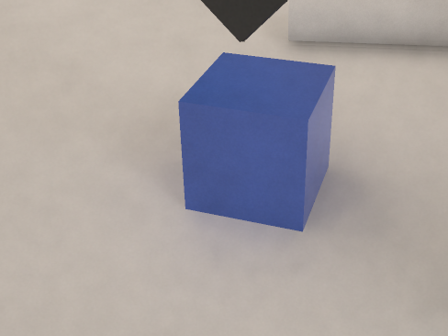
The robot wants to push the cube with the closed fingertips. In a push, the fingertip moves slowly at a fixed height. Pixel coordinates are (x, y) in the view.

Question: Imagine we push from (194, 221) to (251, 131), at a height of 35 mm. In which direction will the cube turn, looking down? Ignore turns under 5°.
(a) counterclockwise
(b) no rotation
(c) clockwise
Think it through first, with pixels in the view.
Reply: In the view, it goes mostly up.
The center of mass is at (260, 137). Projected to the push's height, it's at (260, 118).
The push's line passes through the center of mass.
Pushing up, through the center of mass, slides it with almost no turn.
Answer: b
